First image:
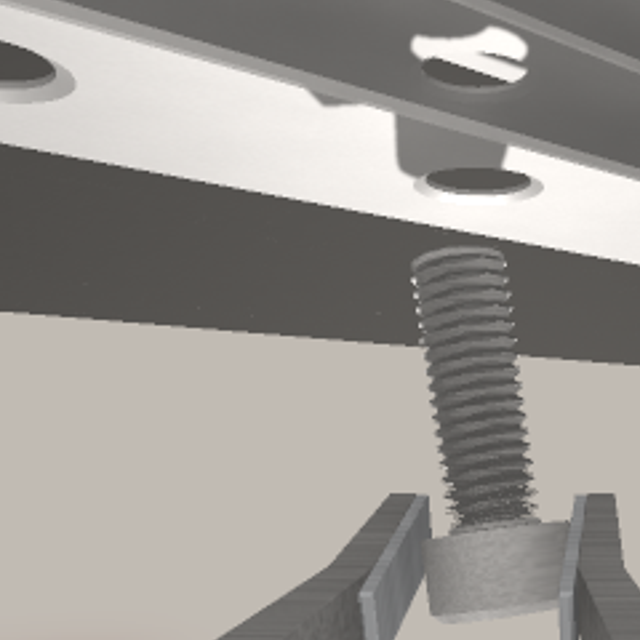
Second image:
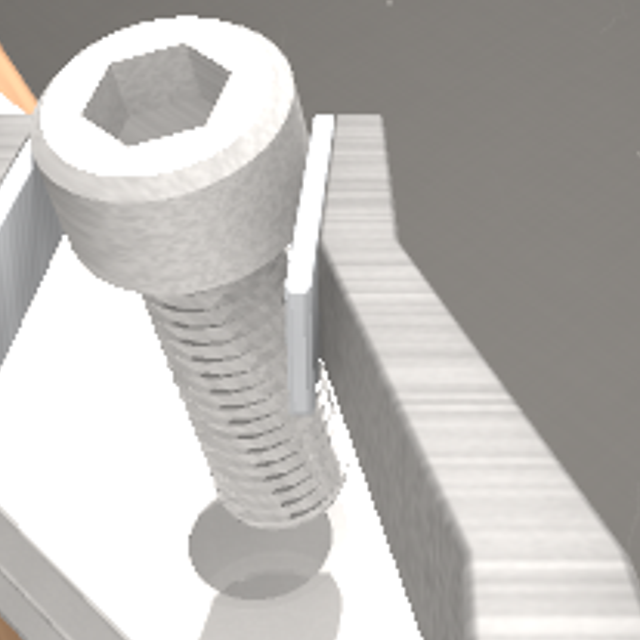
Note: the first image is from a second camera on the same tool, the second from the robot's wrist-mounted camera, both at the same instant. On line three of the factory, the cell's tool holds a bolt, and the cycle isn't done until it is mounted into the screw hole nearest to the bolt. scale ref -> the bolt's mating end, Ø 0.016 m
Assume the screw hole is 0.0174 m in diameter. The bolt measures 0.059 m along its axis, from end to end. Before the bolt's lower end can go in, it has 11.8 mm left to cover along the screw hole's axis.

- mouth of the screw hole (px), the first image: [479, 187]
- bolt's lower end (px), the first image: [457, 259]
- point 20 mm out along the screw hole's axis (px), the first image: [483, 309]
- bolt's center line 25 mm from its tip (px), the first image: [478, 408]
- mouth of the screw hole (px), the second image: [259, 534]
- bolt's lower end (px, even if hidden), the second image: [283, 475]
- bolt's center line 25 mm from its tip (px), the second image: [237, 335]
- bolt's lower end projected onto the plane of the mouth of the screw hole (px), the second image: [291, 538]
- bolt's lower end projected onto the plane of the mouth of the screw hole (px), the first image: [454, 186]
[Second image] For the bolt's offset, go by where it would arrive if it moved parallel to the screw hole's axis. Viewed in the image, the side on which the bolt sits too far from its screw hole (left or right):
Right
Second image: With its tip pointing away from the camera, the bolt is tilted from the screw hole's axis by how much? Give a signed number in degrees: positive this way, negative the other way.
2.2
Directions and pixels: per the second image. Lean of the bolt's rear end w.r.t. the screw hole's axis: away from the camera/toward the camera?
toward
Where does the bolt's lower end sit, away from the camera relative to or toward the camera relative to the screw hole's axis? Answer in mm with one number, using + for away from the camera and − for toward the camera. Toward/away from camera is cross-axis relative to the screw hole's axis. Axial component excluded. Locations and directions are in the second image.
-1.4
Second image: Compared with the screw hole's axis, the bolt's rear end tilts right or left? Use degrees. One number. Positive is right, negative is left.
-6.8
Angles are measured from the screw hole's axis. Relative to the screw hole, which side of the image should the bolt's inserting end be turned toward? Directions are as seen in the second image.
Left
